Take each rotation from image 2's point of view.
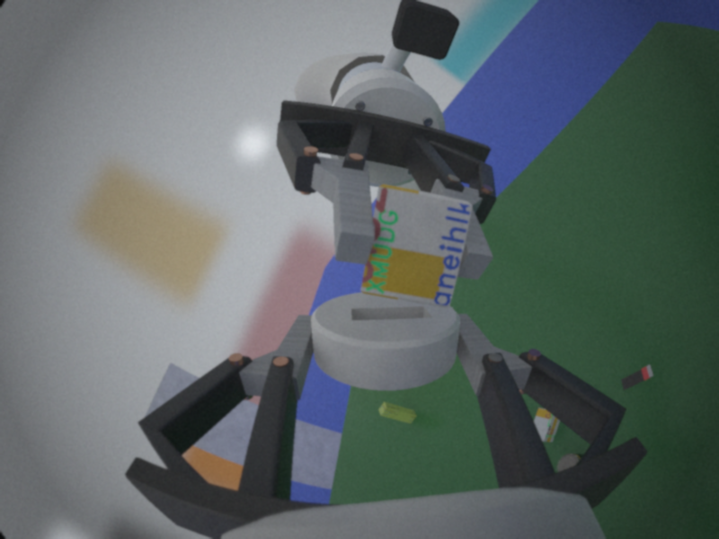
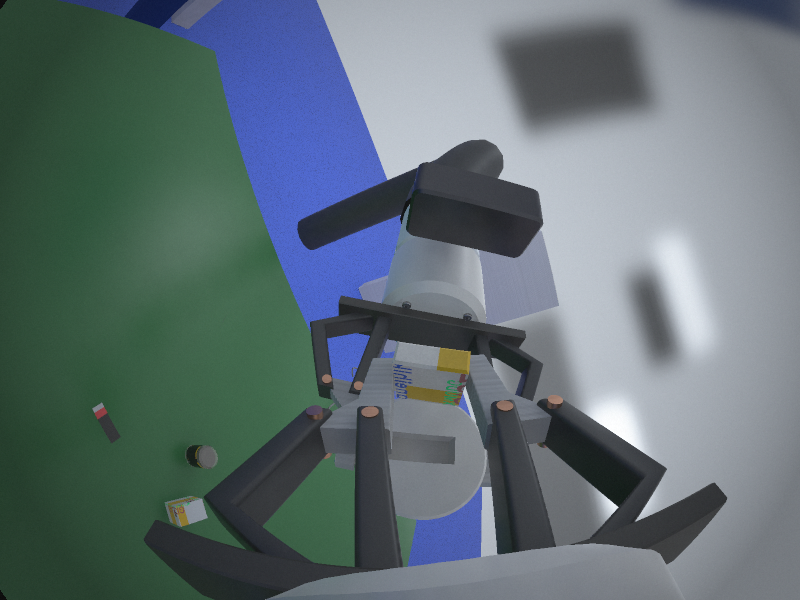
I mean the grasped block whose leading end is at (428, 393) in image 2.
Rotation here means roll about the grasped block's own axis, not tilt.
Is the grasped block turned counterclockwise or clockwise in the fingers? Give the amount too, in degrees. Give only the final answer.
clockwise, 12°
